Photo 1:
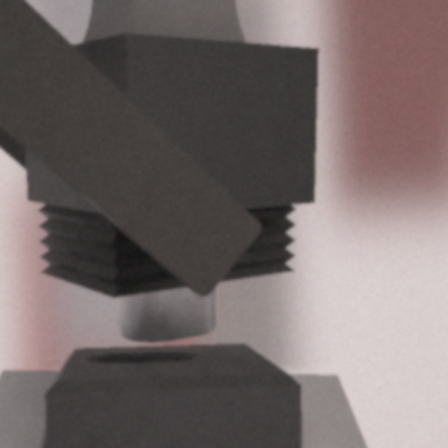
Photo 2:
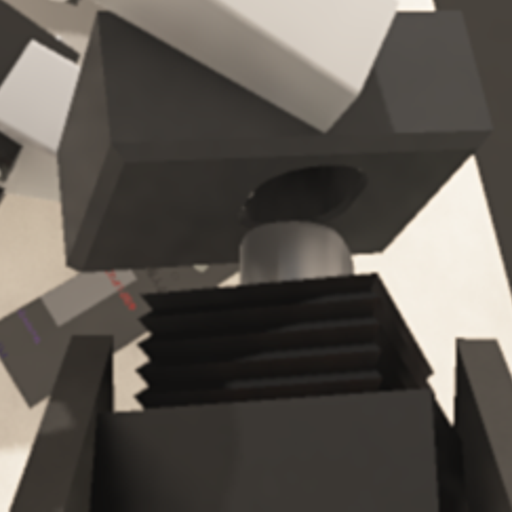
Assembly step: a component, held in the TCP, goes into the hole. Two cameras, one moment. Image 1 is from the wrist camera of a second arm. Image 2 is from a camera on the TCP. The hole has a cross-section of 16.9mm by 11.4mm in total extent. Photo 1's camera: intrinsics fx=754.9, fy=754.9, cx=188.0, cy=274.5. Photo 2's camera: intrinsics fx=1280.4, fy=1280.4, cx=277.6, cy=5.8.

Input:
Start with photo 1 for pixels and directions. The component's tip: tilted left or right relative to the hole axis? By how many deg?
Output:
0 degrees
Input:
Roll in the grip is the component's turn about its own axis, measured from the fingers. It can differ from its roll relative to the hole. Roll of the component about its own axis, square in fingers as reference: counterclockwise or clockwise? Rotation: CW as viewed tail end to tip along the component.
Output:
counterclockwise
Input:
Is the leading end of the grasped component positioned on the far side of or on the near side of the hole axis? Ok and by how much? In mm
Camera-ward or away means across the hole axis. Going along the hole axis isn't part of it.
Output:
0 mm
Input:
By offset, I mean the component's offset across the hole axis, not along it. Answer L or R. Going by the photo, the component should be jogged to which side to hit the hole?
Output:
L
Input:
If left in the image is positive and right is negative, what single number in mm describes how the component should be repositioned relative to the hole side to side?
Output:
+4 mm
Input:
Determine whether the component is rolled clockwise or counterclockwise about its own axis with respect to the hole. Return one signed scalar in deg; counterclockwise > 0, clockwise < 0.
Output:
30
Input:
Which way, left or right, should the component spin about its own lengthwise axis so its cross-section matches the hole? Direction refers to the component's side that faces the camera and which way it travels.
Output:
left
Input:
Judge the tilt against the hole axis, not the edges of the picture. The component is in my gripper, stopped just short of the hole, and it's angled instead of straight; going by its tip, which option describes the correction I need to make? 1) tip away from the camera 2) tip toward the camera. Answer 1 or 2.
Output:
2
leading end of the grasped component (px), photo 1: (168, 331)
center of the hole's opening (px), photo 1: (143, 357)
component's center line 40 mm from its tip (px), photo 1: (165, 73)
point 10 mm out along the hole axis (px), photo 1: (142, 294)
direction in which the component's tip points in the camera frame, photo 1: [0.01, 0.98, 0.19]
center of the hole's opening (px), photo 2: (302, 200)
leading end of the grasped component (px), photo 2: (298, 249)
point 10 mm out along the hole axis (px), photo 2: (318, 289)
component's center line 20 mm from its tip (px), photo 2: (299, 437)
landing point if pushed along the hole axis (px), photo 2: (292, 214)
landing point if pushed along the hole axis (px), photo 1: (168, 356)
